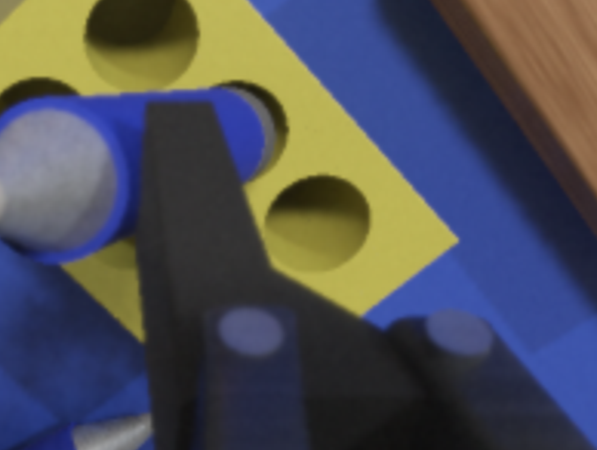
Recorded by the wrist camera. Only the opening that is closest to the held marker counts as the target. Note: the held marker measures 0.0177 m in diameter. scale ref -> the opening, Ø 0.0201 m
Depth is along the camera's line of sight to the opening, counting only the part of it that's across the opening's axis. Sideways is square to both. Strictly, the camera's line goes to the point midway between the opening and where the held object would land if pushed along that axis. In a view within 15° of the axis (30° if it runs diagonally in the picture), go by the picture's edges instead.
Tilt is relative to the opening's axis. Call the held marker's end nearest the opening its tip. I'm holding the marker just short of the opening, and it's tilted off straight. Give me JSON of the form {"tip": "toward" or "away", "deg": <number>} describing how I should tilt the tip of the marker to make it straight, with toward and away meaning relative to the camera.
{"tip": "toward", "deg": 23.8}
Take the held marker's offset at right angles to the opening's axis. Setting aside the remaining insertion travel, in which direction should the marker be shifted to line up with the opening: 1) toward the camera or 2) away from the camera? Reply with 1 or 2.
2
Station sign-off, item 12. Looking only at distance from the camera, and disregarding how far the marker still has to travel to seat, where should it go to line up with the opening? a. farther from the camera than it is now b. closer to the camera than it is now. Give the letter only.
a
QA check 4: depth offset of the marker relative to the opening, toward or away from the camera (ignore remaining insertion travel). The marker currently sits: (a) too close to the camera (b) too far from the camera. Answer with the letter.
a
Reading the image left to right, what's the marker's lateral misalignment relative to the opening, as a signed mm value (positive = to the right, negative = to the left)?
-1.3 mm
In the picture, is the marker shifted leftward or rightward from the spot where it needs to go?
It's shifted leftward.
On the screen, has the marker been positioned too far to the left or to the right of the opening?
It has been positioned too far to the left.
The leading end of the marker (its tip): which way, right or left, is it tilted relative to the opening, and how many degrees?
Right, 13.6°
